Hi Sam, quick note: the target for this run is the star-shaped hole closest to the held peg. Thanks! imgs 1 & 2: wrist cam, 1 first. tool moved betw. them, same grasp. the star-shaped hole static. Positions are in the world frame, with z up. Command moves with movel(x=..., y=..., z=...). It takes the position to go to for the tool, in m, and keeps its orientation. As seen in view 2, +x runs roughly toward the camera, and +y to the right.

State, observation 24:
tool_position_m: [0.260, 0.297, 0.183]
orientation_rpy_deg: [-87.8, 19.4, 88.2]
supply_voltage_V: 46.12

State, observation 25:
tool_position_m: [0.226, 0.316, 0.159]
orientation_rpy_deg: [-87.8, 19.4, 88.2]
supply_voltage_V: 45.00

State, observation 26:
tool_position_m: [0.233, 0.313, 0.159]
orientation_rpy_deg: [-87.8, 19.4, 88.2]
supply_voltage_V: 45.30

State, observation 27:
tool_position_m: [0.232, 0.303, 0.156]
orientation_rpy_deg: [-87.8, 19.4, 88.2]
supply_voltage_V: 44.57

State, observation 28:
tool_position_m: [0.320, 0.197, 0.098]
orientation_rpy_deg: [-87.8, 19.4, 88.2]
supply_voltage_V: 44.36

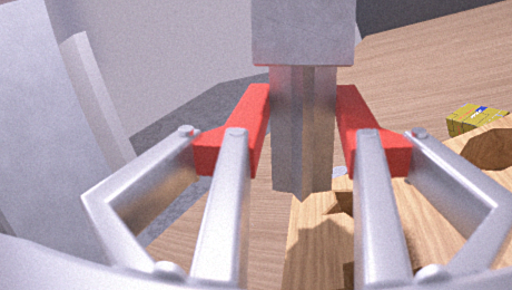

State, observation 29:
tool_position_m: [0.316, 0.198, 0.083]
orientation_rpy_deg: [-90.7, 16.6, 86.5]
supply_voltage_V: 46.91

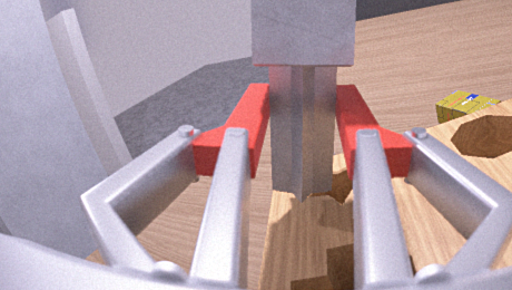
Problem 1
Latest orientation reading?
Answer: [-90.7, 16.6, 86.5]
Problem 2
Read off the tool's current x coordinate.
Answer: 0.316 m
